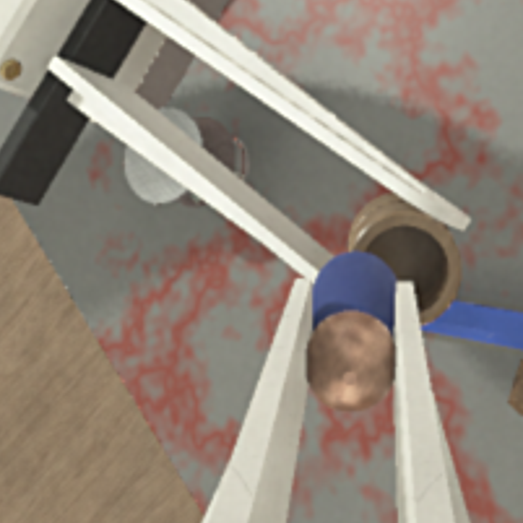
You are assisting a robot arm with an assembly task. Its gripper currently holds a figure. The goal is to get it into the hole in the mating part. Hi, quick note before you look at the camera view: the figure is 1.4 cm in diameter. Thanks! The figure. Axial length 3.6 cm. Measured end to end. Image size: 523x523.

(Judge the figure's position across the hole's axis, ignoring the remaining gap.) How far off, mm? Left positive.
7.9 mm
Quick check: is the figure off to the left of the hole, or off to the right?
It's off to the left.
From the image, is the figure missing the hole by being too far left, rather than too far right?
Yes
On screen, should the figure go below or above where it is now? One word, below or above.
above
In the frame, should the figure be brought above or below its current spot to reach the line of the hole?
Above
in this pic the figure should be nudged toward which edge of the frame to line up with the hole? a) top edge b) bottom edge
a
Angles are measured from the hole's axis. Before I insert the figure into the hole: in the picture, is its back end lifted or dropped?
Dropped
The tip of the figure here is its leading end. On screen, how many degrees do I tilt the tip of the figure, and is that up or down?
3°, down
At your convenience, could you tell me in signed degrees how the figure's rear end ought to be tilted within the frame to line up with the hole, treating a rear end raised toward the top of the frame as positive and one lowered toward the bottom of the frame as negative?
+3°
